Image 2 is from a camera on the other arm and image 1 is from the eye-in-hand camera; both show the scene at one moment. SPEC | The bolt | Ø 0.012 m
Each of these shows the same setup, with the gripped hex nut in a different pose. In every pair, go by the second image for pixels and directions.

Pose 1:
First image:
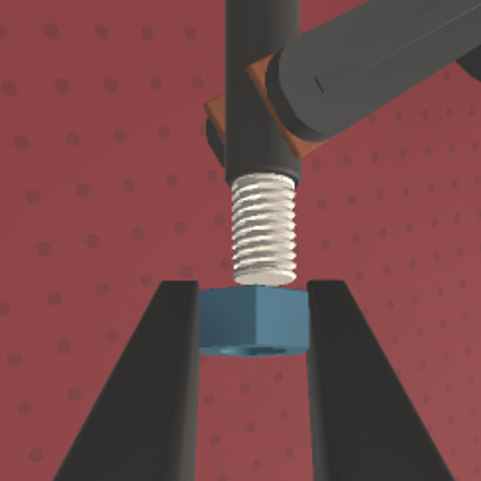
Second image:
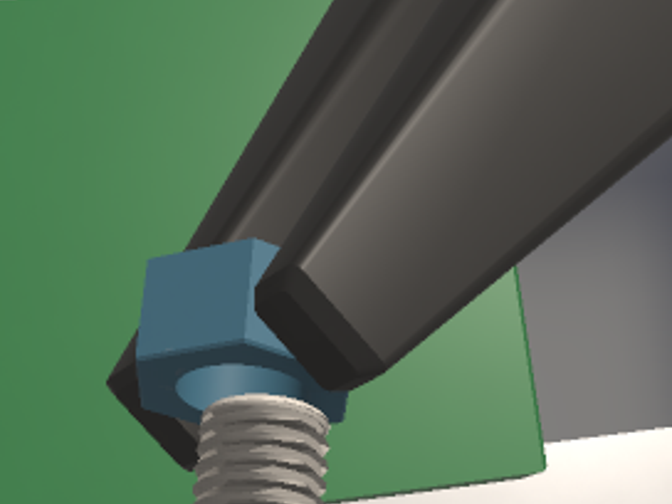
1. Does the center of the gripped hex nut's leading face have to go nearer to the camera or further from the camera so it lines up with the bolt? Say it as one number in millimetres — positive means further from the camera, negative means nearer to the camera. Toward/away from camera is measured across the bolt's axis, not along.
-1.1
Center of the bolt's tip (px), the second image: (265, 418)
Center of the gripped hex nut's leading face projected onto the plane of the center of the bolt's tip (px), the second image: (240, 421)
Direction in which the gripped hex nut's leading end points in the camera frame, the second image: [-0.03, 0.89, -0.46]
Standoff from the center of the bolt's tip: 2.8 mm

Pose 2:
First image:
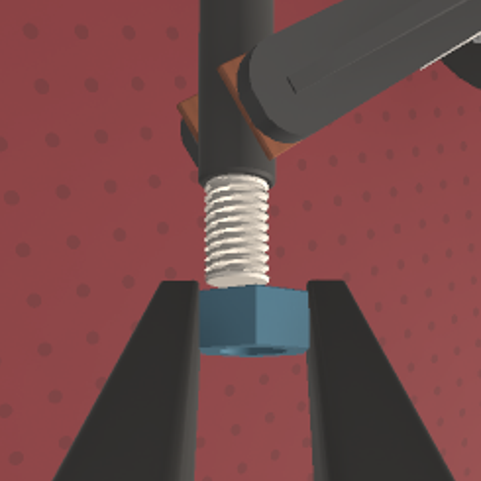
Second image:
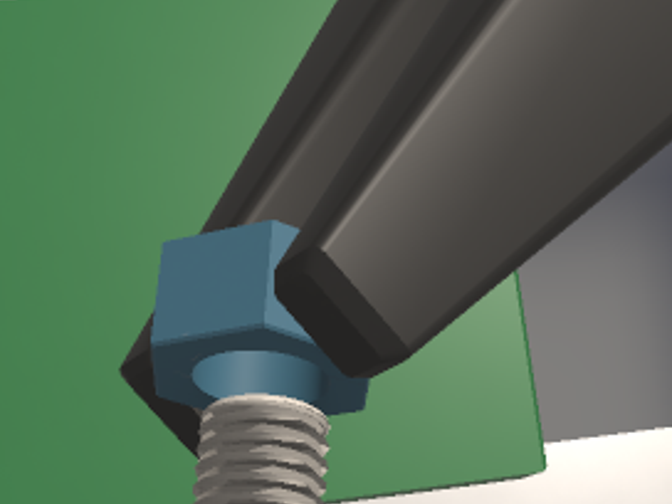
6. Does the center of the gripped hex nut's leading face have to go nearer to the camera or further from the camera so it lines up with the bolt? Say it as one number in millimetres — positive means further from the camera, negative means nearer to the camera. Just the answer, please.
3.8
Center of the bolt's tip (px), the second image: (265, 418)
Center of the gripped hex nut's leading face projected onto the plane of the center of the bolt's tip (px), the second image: (259, 401)
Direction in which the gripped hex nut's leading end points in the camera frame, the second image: [-0.03, 0.89, -0.46]
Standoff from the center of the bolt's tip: 2.1 mm

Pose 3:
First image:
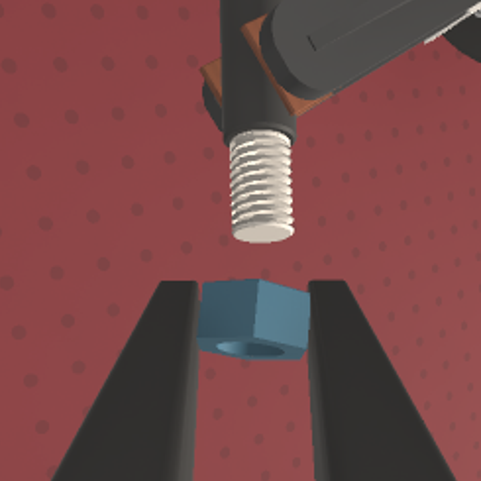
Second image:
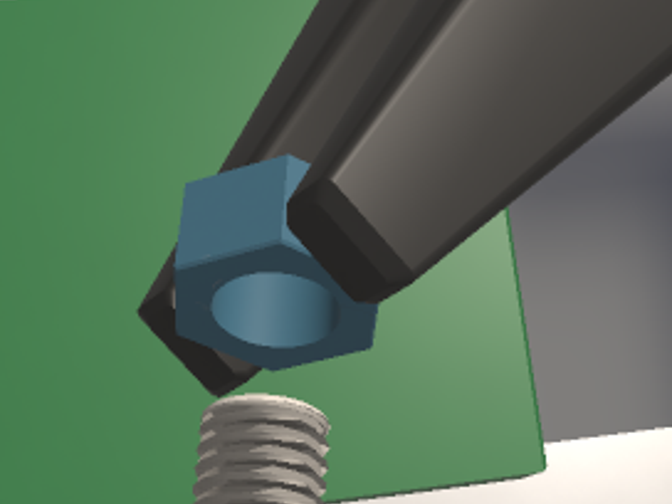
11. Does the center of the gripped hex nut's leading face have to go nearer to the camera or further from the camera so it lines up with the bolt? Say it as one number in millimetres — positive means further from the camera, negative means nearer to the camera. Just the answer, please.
-2.0
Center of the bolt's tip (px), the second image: (265, 418)
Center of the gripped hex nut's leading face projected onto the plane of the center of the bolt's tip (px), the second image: (267, 427)
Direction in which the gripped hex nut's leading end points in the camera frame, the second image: [-0.02, 0.81, -0.58]
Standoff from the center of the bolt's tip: 11.9 mm

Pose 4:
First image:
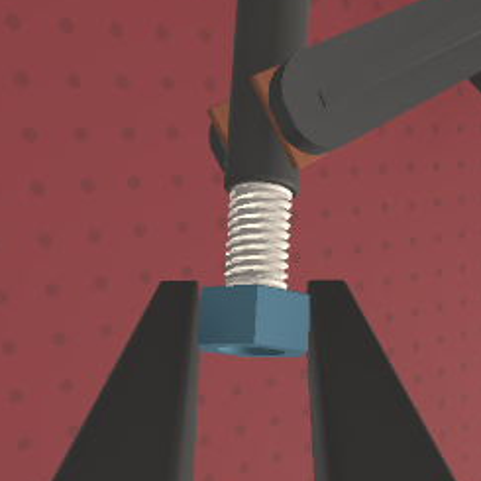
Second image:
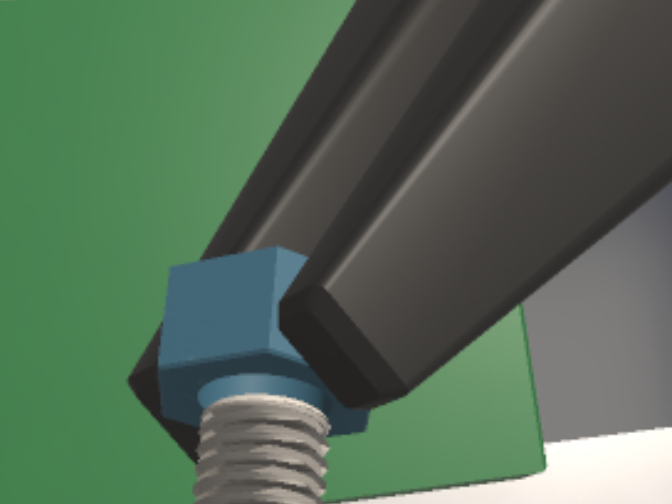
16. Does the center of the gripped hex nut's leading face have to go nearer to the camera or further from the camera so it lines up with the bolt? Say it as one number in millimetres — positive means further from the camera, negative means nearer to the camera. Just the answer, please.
0.1
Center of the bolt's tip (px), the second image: (265, 418)
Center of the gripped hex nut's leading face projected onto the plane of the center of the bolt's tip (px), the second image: (264, 418)
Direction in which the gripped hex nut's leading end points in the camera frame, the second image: [-0.04, 0.89, -0.46]
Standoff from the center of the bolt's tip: 1.5 mm

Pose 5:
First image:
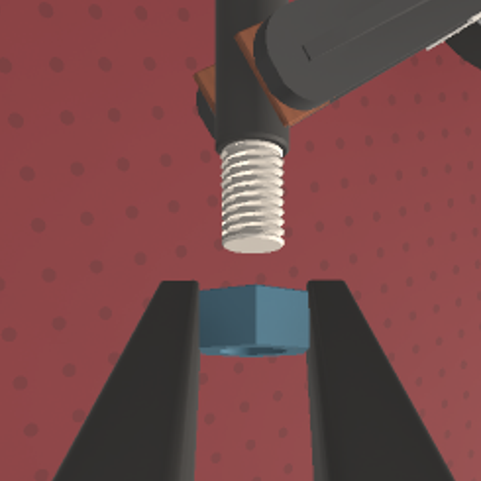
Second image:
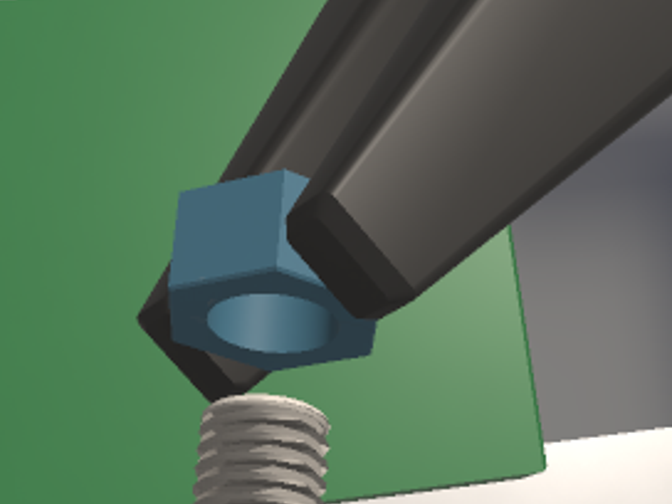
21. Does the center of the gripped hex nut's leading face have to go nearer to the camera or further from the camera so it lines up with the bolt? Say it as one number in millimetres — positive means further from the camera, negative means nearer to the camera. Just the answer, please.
0.0
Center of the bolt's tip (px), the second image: (265, 418)
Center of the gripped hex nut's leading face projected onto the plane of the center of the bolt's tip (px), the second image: (265, 418)
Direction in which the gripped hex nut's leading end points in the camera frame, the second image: [-0.03, 0.89, -0.46]
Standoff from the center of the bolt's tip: 9.5 mm
